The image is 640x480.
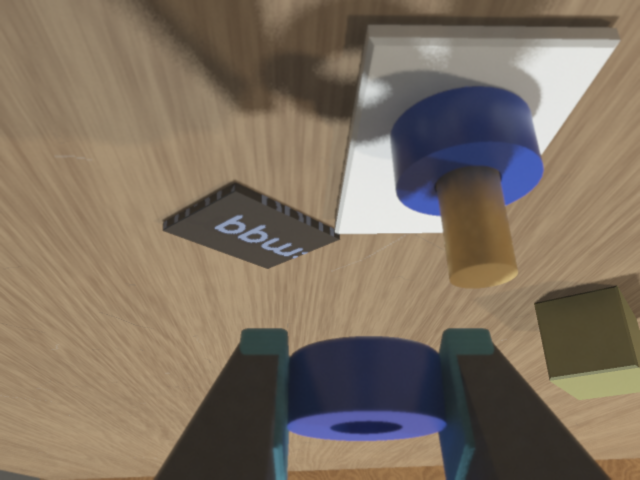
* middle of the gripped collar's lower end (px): (363, 359)
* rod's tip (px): (483, 276)
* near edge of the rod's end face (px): (485, 263)
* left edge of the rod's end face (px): (449, 280)
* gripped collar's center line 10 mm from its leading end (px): (366, 427)
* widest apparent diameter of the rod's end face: 69 px
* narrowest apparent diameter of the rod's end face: 23 px
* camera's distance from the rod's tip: 9.2 cm
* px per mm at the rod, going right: 7.1
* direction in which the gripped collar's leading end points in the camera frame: [0.00, -0.89, 0.46]
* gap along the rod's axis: 9.4 mm
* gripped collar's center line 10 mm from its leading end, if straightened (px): (368, 427)
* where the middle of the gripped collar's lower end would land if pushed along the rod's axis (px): (359, 300)
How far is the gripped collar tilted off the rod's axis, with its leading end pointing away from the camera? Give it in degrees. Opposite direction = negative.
+2.5
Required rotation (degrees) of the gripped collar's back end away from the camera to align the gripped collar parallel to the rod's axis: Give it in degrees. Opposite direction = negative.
+2.5
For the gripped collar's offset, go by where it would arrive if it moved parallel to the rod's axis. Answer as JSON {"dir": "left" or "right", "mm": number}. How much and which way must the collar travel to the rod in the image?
{"dir": "right", "mm": 18.8}
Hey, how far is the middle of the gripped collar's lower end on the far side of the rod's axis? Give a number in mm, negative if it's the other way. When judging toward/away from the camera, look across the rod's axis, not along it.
+5.0
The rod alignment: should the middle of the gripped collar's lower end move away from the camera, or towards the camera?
towards
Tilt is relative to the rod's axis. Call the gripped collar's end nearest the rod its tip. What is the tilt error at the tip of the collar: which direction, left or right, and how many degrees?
Right, 1.8°
